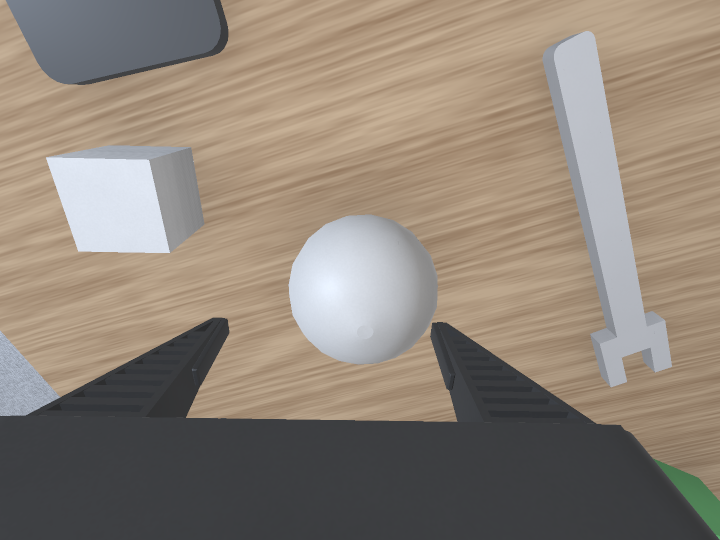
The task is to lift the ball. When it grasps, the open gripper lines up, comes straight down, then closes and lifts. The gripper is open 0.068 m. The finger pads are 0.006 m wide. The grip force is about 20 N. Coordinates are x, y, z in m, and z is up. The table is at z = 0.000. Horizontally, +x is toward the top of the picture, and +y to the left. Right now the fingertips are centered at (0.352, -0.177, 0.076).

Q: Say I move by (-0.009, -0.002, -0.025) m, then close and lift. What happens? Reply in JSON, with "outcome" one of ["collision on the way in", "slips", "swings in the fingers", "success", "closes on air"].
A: {"outcome": "collision on the way in"}

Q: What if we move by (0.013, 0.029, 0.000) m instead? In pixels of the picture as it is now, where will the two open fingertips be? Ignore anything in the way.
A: (130, 292) and (343, 297)

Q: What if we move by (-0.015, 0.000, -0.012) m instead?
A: (245, 339) and (421, 343)

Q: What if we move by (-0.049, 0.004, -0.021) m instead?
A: (252, 389) and (404, 392)

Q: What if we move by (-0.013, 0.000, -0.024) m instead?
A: (252, 317) and (417, 320)
